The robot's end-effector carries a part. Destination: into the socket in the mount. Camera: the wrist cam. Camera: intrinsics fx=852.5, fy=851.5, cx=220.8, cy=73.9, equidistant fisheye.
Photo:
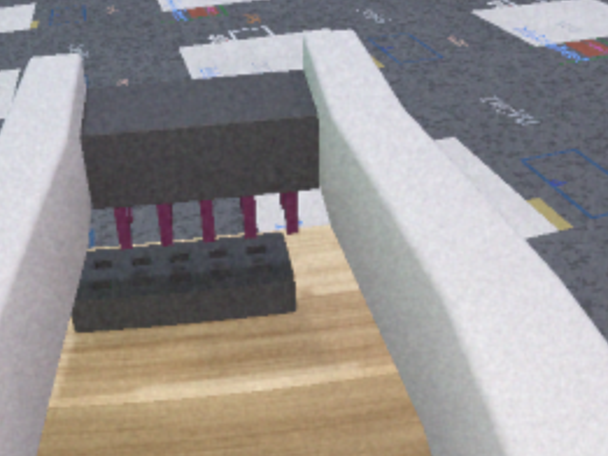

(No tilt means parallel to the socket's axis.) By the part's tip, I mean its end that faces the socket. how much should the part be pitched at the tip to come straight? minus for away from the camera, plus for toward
+11°
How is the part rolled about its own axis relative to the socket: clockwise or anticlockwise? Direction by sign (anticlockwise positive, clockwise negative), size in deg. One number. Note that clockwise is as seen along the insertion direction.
0
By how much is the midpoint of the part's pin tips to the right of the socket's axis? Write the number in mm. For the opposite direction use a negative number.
6.5
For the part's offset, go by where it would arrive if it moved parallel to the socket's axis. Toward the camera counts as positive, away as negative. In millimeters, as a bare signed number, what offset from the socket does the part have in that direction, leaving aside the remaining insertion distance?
2.4
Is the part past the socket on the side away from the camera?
No
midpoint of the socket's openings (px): (180, 265)
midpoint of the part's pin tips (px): (208, 225)
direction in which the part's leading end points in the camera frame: [0.06, 0.88, 0.47]
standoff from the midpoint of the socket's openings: 9.7 mm
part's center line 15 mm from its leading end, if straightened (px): (200, 156)
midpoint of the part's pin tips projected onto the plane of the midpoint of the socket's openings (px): (212, 268)
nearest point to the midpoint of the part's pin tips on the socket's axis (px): (174, 224)
